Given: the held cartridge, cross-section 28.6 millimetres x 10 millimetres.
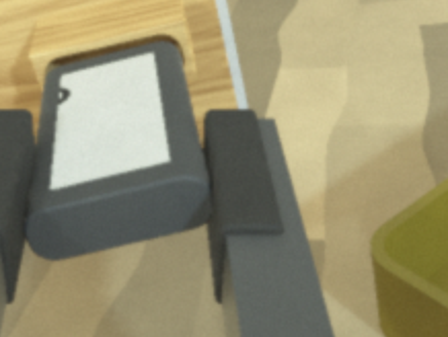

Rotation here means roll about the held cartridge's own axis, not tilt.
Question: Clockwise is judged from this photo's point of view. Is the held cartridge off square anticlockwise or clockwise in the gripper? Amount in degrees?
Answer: anticlockwise, 14.2°

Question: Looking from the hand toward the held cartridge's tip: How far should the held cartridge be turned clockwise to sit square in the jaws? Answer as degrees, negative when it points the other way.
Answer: 14.2

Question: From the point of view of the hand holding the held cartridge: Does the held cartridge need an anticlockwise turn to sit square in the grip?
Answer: no

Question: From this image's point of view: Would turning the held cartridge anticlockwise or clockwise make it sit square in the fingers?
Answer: clockwise
